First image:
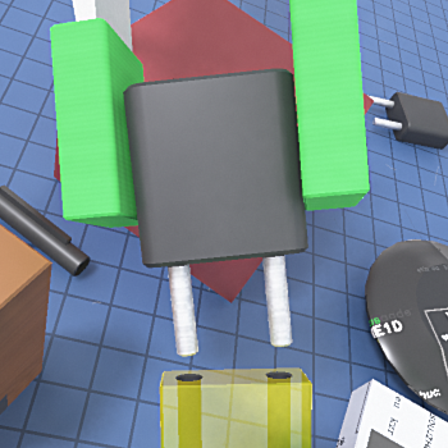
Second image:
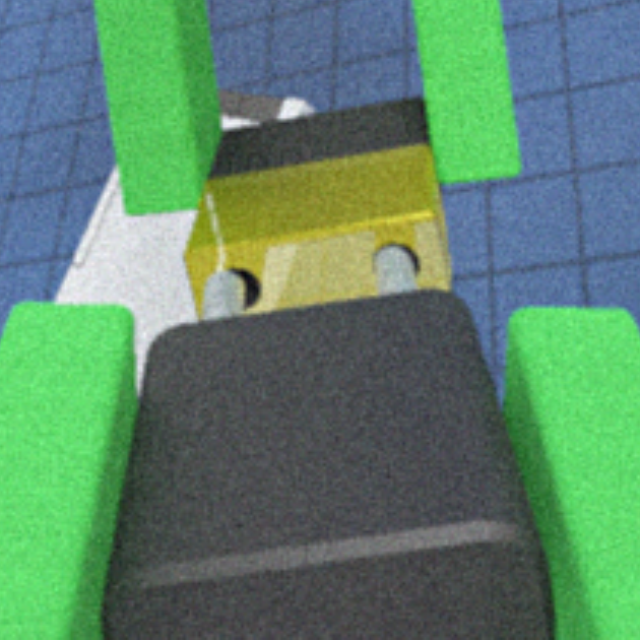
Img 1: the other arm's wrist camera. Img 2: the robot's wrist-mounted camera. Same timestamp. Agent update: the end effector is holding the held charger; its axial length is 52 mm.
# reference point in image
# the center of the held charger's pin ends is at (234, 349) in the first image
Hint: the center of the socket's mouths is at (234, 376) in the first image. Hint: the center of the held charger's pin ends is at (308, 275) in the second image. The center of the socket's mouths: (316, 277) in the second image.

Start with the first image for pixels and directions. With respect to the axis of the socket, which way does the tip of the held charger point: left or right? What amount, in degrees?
right, 5°
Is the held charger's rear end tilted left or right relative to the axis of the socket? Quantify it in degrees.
left, 5°
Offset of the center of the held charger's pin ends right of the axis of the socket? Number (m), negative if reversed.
0.0001
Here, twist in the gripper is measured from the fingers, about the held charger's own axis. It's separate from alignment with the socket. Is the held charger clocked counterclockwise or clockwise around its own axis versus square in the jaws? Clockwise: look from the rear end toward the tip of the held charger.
counterclockwise
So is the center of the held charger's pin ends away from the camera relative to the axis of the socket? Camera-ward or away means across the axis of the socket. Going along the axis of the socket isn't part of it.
no
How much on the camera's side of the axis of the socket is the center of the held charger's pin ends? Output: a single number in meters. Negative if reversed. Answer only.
0.0041
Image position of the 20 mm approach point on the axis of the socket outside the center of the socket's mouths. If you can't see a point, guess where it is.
(233, 281)
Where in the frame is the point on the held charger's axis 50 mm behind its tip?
(209, 96)
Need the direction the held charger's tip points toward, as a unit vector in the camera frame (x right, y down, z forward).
[0.10, 0.99, 0.08]
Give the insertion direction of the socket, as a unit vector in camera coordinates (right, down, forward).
[0.01, 1.00, 0.08]
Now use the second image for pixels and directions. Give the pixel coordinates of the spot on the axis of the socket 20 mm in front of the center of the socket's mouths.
(306, 377)
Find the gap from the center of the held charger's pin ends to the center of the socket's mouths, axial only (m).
0.0067 m
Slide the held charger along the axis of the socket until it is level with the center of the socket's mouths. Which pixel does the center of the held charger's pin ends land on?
(311, 246)
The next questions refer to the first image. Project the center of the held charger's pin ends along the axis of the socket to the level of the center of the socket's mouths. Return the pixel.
(235, 382)
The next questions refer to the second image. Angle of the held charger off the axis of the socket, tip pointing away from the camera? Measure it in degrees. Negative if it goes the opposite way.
1
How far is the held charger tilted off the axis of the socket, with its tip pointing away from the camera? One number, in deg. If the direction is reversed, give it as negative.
1
